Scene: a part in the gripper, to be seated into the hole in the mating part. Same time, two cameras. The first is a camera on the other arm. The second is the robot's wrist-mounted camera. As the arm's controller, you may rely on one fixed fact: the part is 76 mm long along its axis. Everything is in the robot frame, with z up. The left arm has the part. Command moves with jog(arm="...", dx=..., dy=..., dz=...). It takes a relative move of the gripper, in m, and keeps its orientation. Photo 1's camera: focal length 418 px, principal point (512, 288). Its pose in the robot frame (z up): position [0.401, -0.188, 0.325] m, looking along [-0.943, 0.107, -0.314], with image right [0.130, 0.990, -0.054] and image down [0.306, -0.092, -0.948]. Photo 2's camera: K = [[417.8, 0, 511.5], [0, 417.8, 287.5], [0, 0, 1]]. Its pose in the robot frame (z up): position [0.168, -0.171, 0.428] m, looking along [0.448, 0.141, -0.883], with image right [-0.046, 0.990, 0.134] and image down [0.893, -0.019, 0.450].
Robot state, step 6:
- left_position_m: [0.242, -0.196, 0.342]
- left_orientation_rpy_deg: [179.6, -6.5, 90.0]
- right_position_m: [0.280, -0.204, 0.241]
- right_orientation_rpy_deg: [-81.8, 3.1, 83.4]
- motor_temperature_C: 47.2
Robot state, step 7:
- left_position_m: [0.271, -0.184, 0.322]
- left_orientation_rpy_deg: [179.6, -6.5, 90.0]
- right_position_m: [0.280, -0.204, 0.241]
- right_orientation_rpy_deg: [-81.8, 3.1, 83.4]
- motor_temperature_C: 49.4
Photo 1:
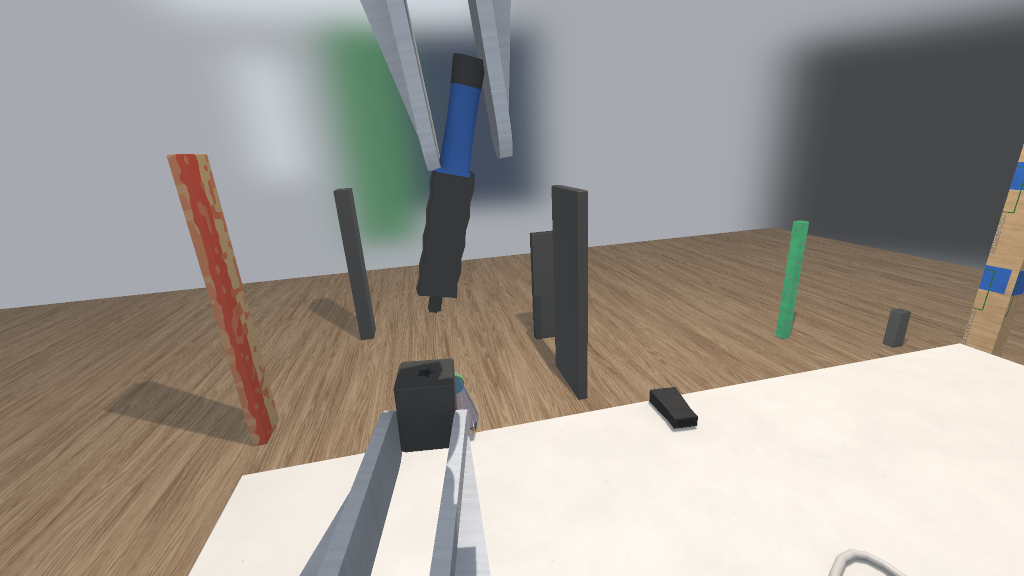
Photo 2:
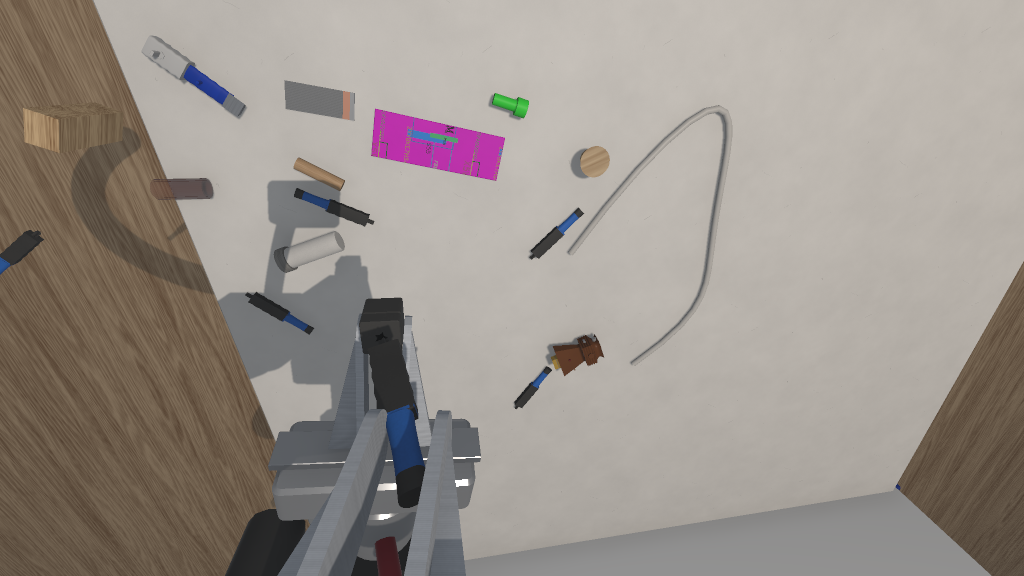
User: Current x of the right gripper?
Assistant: 0.280
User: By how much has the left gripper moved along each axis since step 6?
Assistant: [0.029, 0.012, -0.020]
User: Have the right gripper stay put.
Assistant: jog(arm="right", dx=0.000, dy=0.000, dz=0.000)
